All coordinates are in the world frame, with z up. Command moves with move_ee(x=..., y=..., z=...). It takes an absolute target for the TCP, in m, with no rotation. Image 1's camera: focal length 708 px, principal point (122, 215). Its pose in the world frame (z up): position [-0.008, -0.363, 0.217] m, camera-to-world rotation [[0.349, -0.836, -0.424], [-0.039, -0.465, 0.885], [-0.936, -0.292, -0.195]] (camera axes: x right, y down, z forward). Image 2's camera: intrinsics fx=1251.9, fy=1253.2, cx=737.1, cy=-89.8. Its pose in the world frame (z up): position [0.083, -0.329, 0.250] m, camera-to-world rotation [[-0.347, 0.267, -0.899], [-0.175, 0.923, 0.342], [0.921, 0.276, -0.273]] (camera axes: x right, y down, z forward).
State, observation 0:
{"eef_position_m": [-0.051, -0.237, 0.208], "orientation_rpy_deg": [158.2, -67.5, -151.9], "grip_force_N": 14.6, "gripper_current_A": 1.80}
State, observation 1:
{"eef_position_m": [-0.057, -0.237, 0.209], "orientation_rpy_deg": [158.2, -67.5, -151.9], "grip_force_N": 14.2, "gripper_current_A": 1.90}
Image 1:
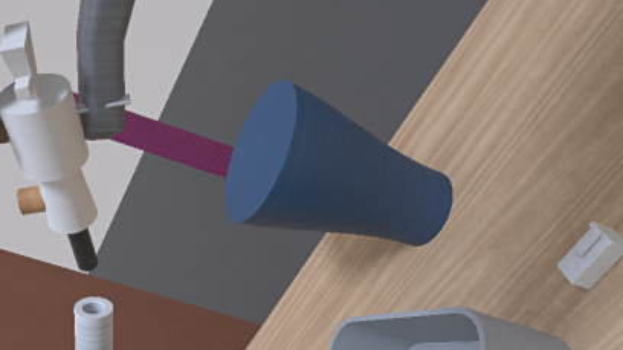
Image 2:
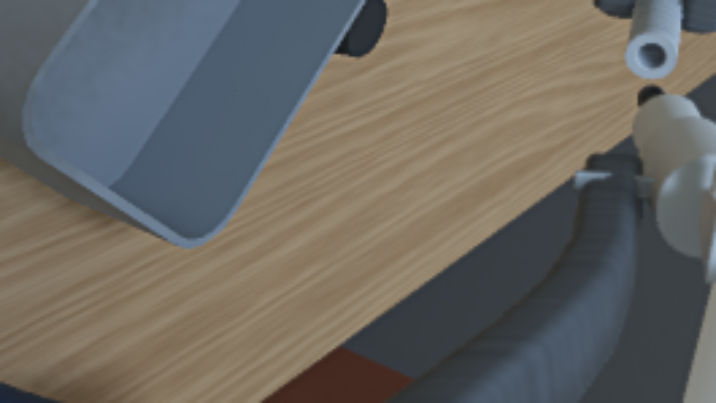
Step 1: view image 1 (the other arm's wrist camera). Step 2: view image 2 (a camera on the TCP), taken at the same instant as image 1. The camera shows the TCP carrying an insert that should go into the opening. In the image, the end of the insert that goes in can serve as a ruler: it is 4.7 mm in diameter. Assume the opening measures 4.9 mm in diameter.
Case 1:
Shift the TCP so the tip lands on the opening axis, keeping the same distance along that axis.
move_ee(x=-0.057, y=-0.239, z=0.208)

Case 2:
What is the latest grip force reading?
14.2 N

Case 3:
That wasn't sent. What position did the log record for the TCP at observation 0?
[-0.051, -0.237, 0.208]
